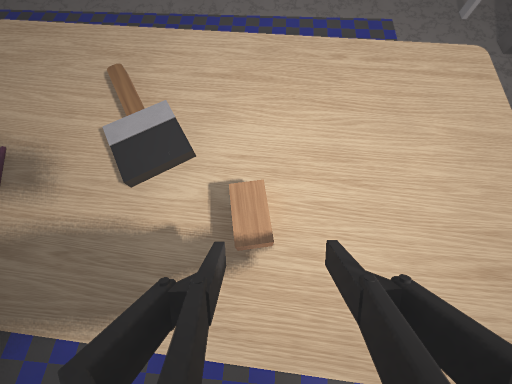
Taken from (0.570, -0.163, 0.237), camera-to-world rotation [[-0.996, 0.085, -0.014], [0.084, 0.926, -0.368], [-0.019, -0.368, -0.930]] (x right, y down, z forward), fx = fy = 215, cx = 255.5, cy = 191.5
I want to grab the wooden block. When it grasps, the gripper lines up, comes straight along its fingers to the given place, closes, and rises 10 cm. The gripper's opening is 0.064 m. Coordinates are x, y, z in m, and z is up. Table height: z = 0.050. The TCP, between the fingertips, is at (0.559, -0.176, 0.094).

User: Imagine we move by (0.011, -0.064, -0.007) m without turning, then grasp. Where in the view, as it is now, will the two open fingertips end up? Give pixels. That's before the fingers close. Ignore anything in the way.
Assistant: (210, 171) and (292, 170)

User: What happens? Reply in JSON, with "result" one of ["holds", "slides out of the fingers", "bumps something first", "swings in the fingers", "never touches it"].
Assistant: {"result": "never touches it"}

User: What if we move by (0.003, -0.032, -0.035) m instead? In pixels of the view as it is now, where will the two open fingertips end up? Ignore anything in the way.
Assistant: (227, 220) and (303, 219)

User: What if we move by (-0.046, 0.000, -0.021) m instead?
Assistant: (291, 251) and (379, 250)

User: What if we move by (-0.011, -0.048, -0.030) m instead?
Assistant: (241, 199) and (316, 197)

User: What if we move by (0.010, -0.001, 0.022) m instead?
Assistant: (200, 249) and (317, 248)

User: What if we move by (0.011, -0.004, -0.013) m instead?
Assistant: (212, 252) and (303, 250)

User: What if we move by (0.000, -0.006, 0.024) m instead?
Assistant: (218, 238) and (335, 236)

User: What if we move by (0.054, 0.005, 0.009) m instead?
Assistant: (132, 269) and (240, 268)
